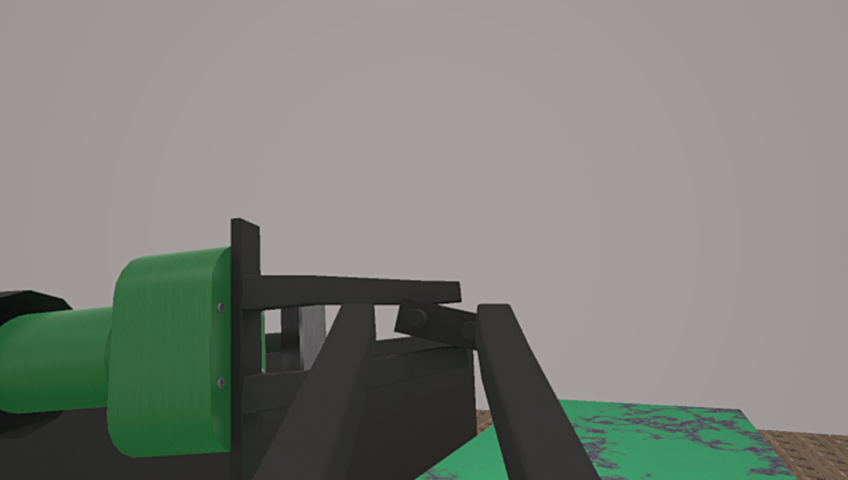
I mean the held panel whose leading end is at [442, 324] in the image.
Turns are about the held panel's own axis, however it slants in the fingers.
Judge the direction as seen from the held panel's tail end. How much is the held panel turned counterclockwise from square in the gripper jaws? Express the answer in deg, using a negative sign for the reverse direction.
17

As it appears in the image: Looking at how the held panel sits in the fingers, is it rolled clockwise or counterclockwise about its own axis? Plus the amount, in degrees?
clockwise, 17°

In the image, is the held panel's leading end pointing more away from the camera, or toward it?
toward

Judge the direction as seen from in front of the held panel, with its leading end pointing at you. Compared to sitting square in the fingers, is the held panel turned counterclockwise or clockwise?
clockwise

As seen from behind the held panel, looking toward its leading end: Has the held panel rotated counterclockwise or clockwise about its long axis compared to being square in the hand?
counterclockwise
